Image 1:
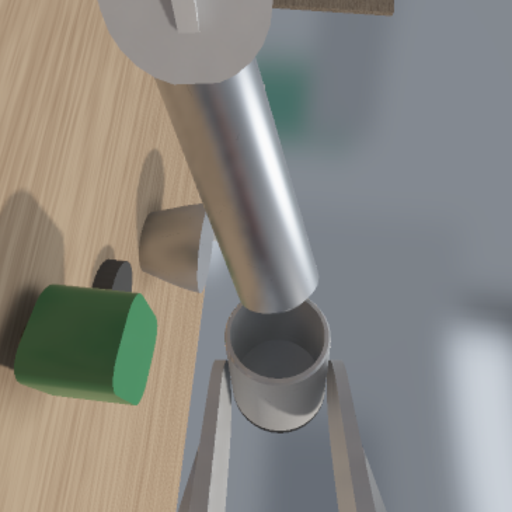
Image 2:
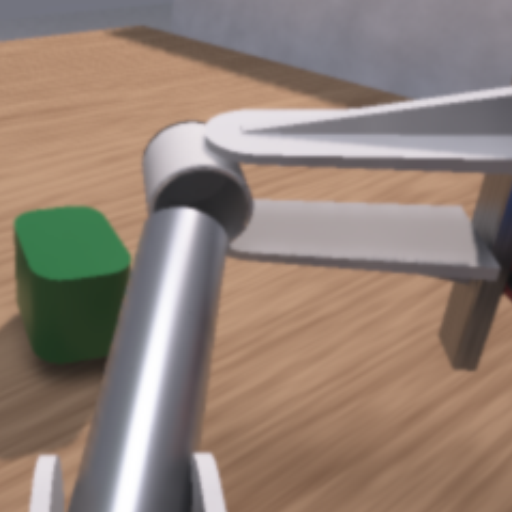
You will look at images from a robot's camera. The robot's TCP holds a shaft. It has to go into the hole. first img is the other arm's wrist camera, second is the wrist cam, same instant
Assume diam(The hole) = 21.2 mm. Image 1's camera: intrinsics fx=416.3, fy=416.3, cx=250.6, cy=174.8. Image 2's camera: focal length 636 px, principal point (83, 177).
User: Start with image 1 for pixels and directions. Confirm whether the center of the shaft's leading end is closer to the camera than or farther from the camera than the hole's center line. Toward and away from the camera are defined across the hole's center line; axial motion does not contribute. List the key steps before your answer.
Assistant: Image 1: tip at (280, 290), hole at (277, 331)
Image 2: tip at (185, 230), hole at (200, 211)
Let g be the gap along the axis, d the offset away from image 1's camera, and s the offset to the right in image 1
s ≈ 0.9 mm
In image 1 it looks 8.4 mm out along the axis: 0.53 g + 0.85 d - 0.01 s = 8.4
In image 2 it looks 3.3 mm out along the axis: 0.55 g - 0.2 d - 0.81 s = 3.3
Solving: g = 8.9 mm, d = 4.3 mm
=> Farther
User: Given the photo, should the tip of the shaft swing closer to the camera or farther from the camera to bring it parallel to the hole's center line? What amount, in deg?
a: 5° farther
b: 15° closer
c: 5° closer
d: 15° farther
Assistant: d
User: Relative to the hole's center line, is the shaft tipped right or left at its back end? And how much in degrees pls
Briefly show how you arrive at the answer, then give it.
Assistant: Tip at (280, 290)
30 mm back along its center line: (239, 168)
If it were straight, that would be at (278, 183)
The difference has a component of 40.8 px left
At about 5.42 px/mm, that's 40.8 / 5.42 = 7.5 mm
Its back end leans asin(7.5 / 30) = 14° that way, so its tip points right
=> 14° left
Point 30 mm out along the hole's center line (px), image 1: (274, 237)
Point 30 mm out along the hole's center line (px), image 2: (222, 298)
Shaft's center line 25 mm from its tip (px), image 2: (165, 330)
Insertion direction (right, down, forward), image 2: [0.03, -0.49, 0.87]
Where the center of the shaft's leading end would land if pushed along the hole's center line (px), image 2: (181, 208)
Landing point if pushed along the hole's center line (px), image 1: (280, 314)
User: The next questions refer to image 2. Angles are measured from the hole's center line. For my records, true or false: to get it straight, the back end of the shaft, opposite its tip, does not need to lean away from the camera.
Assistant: True
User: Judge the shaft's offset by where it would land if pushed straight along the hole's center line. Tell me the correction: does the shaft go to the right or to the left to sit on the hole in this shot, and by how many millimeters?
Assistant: To the right, 4.0 millimeters
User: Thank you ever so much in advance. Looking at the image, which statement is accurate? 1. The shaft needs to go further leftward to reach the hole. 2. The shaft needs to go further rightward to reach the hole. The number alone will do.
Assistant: 2
